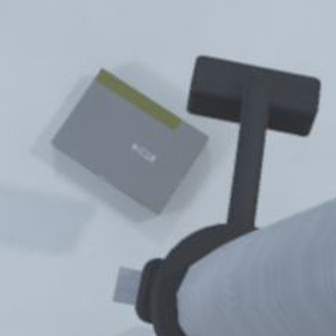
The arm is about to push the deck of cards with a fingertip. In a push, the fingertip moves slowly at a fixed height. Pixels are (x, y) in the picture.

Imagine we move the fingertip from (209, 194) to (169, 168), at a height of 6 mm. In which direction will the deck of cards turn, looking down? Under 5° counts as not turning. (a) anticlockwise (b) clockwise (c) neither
c
